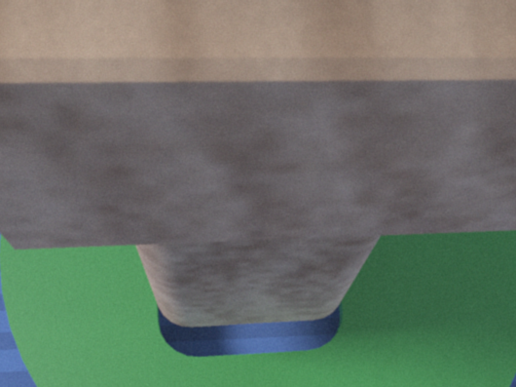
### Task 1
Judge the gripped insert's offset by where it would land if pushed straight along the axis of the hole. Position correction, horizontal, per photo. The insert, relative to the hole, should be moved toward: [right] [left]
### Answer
Right
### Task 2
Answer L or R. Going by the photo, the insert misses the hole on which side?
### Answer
L
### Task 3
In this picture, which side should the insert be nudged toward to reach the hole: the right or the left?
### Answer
It should be nudged toward the right.
